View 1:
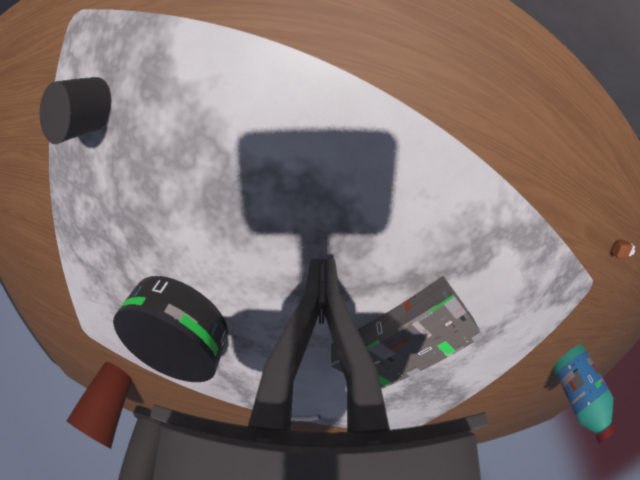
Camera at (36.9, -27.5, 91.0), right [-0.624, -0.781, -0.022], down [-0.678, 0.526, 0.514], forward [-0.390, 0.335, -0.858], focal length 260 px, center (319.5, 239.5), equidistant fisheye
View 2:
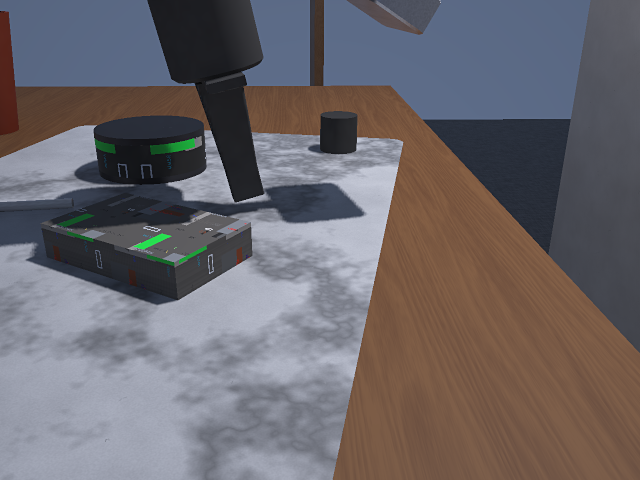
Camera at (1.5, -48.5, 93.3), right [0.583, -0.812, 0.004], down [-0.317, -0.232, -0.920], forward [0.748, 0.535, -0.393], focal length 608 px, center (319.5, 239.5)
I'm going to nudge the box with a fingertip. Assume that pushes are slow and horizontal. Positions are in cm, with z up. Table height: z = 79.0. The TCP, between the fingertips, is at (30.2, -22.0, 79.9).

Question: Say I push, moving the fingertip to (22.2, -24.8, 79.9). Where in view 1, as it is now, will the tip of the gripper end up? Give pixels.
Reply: (427, 323)

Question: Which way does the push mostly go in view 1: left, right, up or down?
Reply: right

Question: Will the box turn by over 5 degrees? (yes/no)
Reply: yes

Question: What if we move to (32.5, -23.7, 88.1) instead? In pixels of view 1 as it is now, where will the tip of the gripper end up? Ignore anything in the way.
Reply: (314, 387)

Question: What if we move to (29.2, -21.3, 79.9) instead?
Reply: (323, 289)
